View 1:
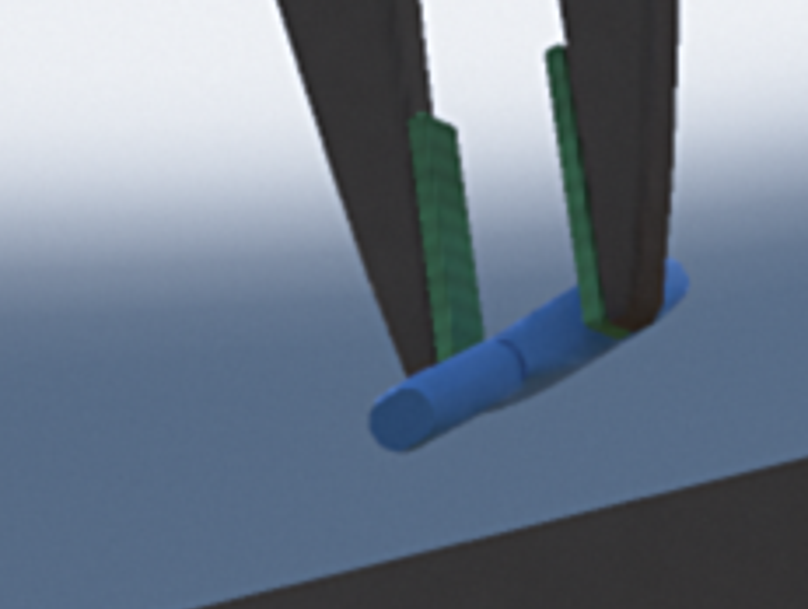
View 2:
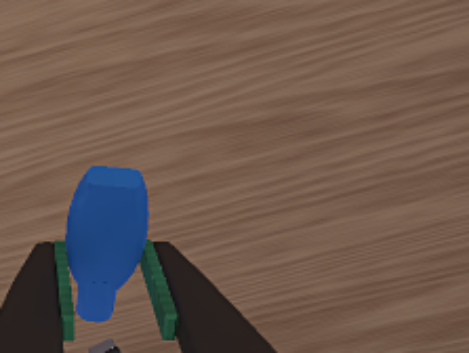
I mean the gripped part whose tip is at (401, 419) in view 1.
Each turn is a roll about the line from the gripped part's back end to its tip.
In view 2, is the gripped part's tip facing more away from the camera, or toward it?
Away

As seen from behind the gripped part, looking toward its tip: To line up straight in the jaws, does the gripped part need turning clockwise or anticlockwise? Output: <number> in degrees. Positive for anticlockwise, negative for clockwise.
7

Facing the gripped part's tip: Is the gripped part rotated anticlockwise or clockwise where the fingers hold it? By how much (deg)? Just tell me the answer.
7 deg anticlockwise

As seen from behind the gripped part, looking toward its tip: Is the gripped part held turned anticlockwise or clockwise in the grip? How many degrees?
7 deg clockwise
